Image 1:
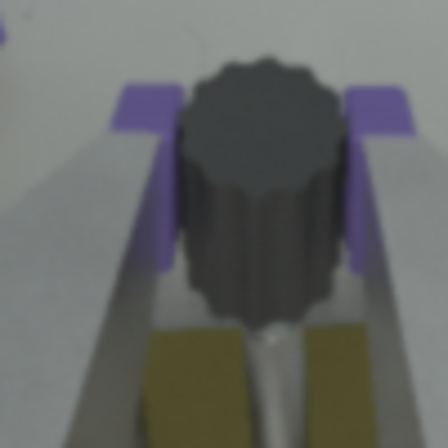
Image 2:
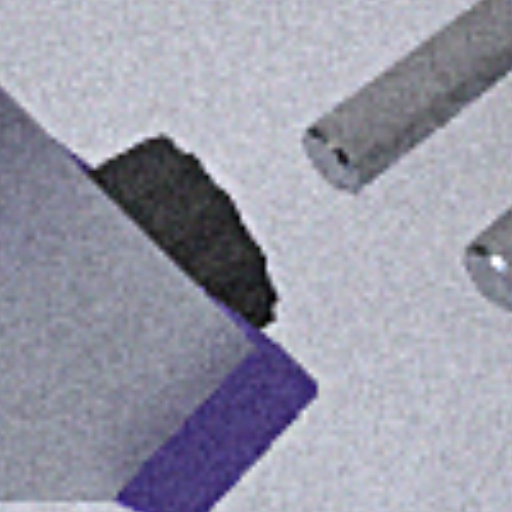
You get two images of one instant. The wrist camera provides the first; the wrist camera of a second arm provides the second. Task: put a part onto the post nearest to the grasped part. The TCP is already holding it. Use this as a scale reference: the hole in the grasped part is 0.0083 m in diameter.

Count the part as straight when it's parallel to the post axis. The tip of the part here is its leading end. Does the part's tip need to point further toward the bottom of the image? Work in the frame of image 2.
No
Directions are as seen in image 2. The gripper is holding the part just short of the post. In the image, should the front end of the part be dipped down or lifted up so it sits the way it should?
up
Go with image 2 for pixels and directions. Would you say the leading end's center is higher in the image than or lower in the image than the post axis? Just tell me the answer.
Higher
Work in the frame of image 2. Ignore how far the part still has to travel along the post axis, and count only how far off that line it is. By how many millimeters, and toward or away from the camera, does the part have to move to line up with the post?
2.0 mm away from the camera.
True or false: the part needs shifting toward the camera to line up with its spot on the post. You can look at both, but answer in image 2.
False
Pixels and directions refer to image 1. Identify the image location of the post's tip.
[269, 311]
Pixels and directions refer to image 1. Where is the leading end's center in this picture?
[262, 252]
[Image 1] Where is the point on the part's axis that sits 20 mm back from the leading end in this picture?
[262, 134]
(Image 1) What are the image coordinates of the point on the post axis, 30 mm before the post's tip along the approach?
[254, 127]
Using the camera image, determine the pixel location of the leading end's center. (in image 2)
[211, 230]
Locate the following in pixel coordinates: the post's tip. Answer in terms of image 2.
[327, 164]
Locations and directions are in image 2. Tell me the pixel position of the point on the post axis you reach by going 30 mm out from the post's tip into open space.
[58, 369]
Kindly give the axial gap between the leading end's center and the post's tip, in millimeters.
13.1 mm
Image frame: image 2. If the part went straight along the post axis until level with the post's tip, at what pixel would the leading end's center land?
[322, 147]
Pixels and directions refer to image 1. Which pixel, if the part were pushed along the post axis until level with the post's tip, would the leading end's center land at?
[269, 330]
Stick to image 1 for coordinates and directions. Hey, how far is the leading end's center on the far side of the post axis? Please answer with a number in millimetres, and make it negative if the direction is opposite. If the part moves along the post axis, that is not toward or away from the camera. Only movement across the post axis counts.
-2.6
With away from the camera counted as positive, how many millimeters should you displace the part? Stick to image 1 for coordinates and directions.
2.6 mm
